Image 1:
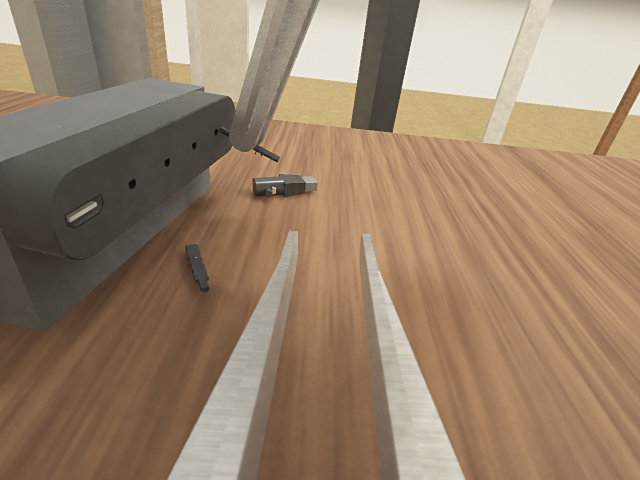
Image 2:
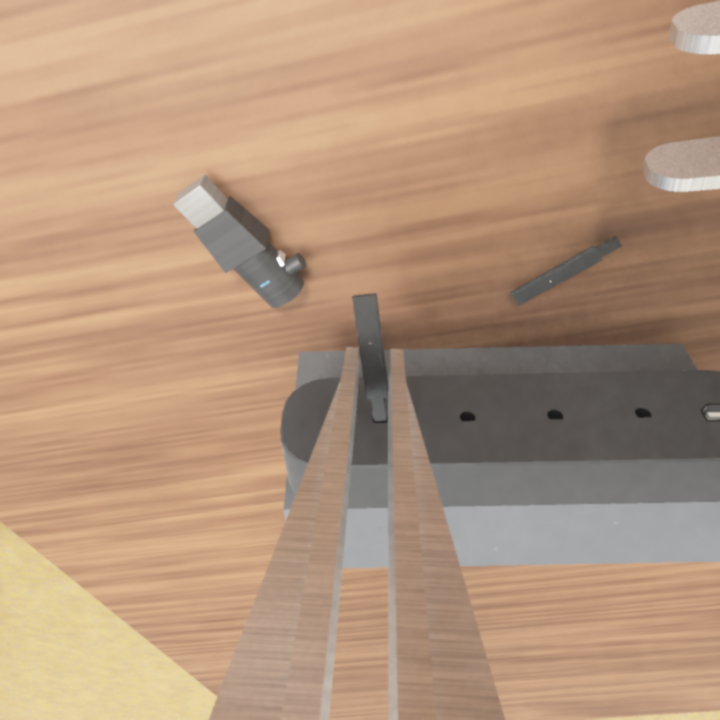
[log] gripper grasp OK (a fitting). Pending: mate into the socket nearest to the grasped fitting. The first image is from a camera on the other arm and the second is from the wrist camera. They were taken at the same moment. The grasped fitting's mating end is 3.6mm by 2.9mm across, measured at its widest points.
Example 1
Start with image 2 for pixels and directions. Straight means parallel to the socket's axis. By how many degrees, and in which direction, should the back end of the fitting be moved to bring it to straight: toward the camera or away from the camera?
22°, toward the camera

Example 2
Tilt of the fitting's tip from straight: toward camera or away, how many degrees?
Toward, 22°

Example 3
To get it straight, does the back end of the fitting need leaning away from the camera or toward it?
Toward the camera

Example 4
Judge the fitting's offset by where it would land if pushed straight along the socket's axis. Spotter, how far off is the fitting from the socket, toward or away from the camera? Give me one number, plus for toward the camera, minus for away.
+2.0 mm

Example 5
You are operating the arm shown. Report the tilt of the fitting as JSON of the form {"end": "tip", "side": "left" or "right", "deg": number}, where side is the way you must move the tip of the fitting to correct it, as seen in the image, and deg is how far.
{"end": "tip", "side": "left", "deg": 7}

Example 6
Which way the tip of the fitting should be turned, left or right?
It should be turned to the left.
